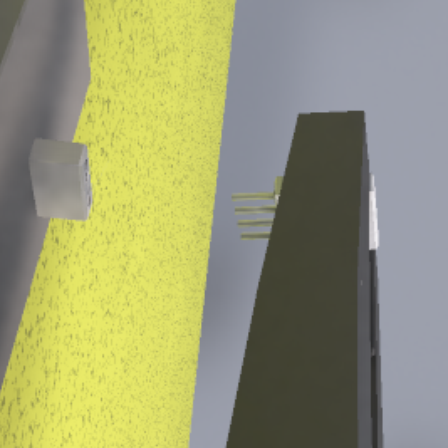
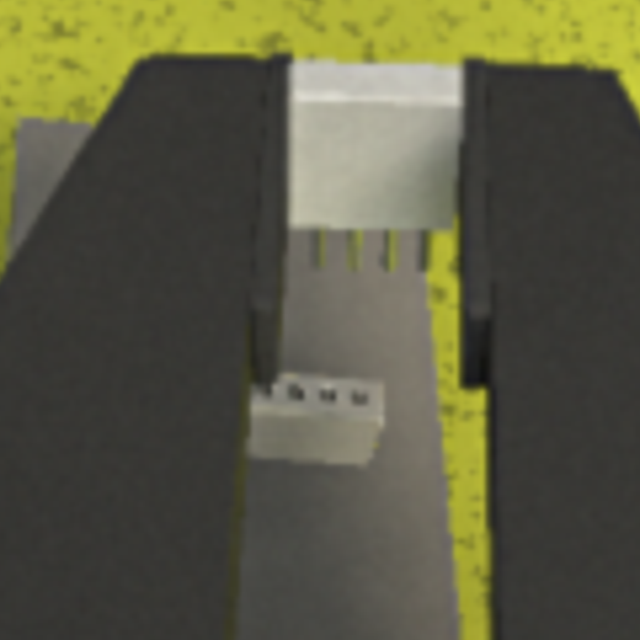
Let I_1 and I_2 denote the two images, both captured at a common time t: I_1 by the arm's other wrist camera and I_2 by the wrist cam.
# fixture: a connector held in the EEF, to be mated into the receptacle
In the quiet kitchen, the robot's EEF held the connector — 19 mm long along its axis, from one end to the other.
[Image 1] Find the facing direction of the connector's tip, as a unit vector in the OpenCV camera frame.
[-1.00, 0.04, 0.04]
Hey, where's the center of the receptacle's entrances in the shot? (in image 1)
[87, 183]
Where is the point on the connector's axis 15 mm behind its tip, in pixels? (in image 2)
[375, 119]
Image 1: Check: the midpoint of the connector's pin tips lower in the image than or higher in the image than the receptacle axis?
Lower
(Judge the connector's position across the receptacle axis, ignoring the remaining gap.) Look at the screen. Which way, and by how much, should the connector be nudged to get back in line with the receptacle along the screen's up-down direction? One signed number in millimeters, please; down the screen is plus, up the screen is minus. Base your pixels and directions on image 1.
-2.4 mm
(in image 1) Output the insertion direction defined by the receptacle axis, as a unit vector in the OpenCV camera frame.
[-0.99, -0.11, -0.09]
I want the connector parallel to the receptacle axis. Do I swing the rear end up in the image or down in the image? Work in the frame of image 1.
Down
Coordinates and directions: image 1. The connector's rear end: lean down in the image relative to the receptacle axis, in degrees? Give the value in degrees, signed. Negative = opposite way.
-8
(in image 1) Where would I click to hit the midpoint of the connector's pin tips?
[236, 217]
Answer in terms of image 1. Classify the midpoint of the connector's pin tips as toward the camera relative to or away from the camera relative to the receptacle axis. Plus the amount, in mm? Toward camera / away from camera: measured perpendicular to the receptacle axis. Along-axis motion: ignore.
Toward, 1.8 mm
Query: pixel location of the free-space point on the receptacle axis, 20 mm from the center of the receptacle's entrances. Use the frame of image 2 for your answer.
[366, 236]
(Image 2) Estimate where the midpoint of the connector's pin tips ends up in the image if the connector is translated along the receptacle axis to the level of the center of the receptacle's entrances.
[315, 424]
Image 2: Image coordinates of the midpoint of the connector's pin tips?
[371, 266]
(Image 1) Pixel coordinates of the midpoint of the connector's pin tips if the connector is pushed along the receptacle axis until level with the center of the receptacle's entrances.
[83, 201]
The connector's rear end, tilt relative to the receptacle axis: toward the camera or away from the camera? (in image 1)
Toward
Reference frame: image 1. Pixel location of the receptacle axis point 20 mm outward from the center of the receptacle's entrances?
[236, 199]
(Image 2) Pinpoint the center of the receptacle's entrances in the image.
[312, 393]
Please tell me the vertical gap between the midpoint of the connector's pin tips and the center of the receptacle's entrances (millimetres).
20.3 mm
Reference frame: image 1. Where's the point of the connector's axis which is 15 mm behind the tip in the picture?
[347, 212]
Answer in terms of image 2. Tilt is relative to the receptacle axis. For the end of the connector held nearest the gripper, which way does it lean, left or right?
left
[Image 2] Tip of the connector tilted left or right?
Right
